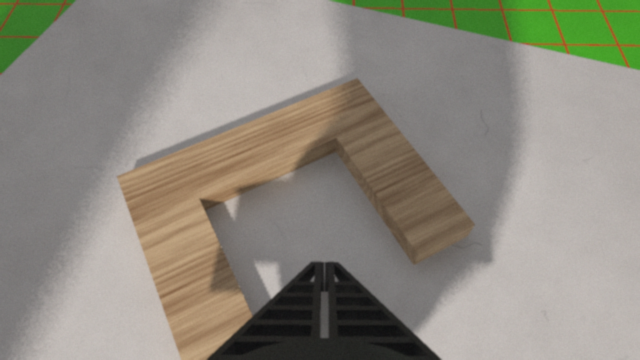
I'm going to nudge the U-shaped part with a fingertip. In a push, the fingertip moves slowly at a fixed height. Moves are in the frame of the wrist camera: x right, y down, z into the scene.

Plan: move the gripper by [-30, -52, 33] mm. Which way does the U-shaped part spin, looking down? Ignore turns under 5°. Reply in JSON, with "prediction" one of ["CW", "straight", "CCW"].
{"prediction": "straight"}

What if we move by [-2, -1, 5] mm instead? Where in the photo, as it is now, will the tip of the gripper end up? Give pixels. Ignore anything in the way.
[319, 262]

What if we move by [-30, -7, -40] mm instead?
[224, 271]

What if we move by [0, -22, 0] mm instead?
[324, 207]
